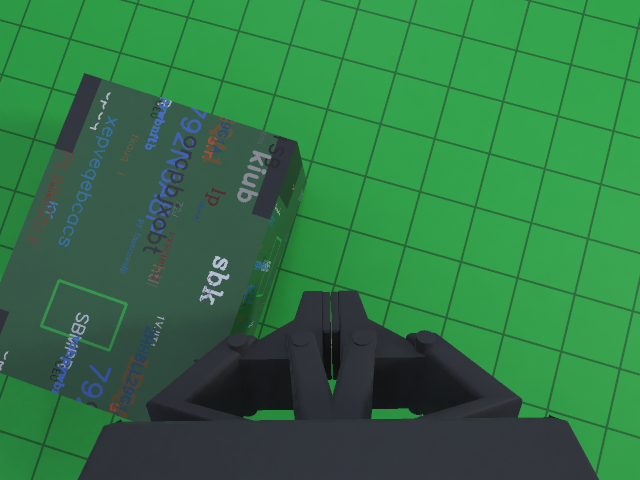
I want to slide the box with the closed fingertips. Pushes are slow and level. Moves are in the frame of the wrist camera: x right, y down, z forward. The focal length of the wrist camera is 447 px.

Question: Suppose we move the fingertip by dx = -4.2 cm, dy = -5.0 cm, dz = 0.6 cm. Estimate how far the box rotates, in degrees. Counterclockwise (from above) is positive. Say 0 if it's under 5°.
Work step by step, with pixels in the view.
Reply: The push goes from (330, 315) to (194, 147).
In the view, it goes mostly up.
The center of mass is at (168, 255). Projected to the push's height, it's at (143, 251).
The push's line passes right of the center of mass.
Pushing up, right of the center of mass, turns it counterclockwise.
Answer: 32
